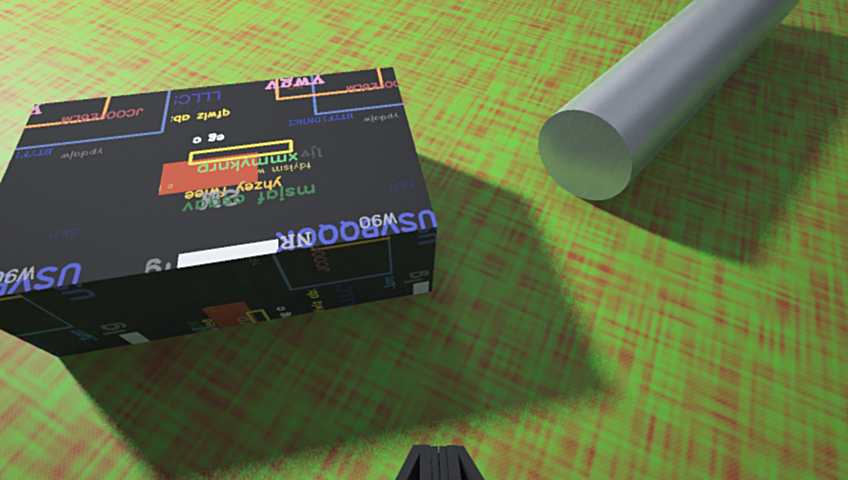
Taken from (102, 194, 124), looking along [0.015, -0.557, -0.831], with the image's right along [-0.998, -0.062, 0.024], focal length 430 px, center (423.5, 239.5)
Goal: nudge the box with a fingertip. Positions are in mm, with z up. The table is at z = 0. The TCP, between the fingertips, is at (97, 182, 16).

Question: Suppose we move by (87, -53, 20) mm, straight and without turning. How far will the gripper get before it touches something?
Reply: About 64 mm

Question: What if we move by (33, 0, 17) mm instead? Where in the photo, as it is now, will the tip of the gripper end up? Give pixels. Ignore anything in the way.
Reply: (271, 439)
